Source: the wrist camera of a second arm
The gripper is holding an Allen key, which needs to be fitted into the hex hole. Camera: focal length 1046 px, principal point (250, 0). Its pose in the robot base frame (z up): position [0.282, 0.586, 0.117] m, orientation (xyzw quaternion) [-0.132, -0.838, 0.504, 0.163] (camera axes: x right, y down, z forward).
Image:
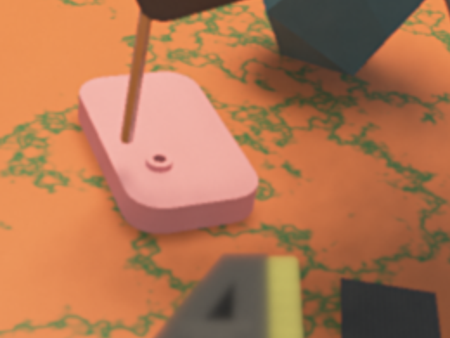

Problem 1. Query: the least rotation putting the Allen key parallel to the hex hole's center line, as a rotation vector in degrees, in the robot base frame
[3, 1, 0]
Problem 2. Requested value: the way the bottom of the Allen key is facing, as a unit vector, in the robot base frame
[0.02, -0.05, -1.00]
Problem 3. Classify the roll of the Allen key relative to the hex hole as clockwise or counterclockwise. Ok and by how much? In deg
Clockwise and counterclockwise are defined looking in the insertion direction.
Can't tell exactly from this view: probably between 47° clockwise and 4° counterclockwise. I'd look again from closer, or from another side.
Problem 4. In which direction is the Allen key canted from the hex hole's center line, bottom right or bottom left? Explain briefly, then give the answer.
Bottom at (126, 140)
30 mm back along its center line: (143, 29)
If it were straight, that would be at (138, 25)
The difference has a component of 5.5 px right
At about 4.67 px/mm, that's 5.5 / 4.67 = 1.2 mm
Its top leans asin(1.2 / 30) = 2° that way, so its bottom points left
Final answer: left
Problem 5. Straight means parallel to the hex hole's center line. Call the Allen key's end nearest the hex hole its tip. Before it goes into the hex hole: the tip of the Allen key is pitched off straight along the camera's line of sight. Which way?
Away from the lens
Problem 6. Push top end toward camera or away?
away
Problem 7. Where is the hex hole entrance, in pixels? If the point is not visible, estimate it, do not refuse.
(159, 158)
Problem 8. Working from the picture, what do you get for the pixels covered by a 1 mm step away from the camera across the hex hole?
2.5
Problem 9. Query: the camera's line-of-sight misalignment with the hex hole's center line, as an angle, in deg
55°
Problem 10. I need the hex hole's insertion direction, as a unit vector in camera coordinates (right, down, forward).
[-0.14, 0.89, 0.44]
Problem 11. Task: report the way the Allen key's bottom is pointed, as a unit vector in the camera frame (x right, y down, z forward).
[-0.18, 0.86, 0.47]
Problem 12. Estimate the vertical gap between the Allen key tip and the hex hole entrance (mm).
5.3 mm
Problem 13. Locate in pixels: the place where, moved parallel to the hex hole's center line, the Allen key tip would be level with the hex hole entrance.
(124, 160)
